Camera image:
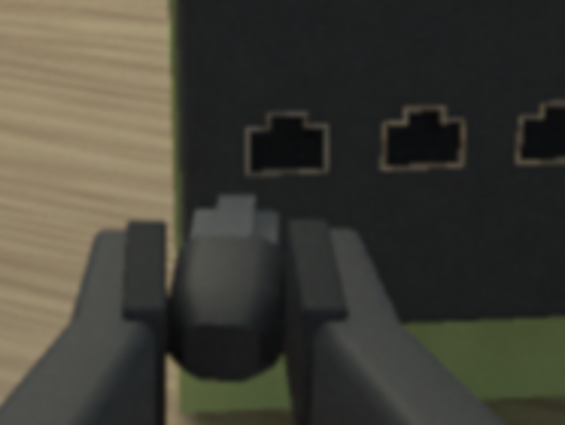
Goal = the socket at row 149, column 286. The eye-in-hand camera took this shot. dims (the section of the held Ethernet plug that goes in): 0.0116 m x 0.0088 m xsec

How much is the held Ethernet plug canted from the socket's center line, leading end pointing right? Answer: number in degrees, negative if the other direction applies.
8
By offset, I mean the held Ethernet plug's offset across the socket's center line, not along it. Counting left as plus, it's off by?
10.3 mm
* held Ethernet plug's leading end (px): (236, 231)
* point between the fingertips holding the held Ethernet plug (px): (225, 287)
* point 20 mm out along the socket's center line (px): (302, 199)
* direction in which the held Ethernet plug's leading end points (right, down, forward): [0.09, -0.44, 0.89]
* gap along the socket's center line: 29.6 mm
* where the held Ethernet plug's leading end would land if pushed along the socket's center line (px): (220, 154)
